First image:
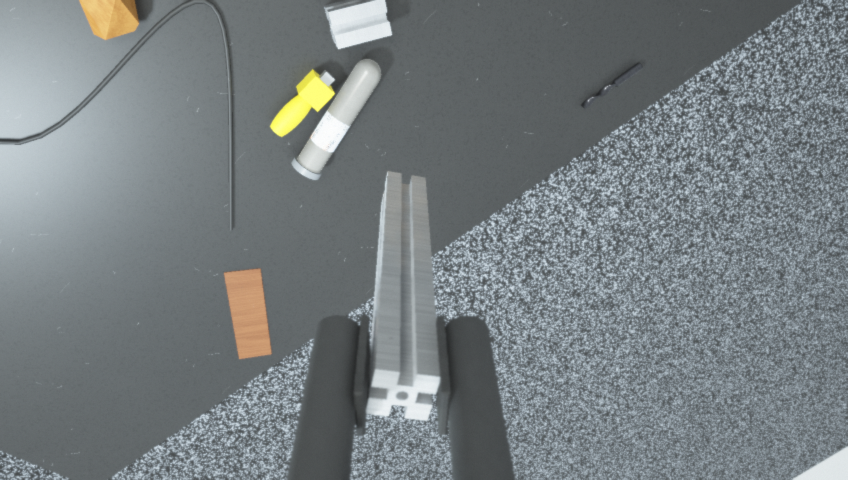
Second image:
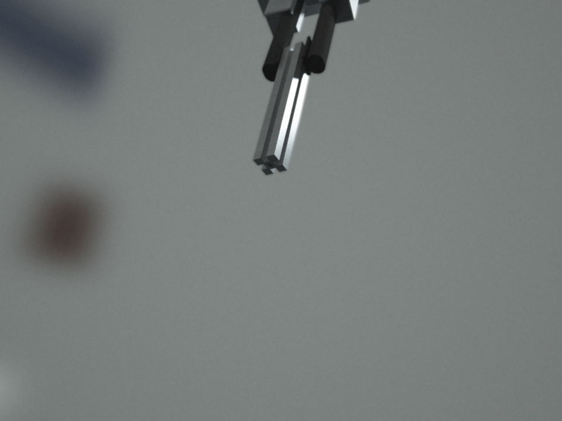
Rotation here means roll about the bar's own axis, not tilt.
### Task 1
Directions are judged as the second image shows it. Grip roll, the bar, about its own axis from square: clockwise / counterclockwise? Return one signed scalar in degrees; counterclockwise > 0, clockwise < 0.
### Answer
10.1
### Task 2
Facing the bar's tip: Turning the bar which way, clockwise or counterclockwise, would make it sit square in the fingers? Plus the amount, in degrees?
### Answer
10.1° clockwise
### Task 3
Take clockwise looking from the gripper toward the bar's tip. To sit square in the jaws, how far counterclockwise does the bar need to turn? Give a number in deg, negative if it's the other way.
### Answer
10.1
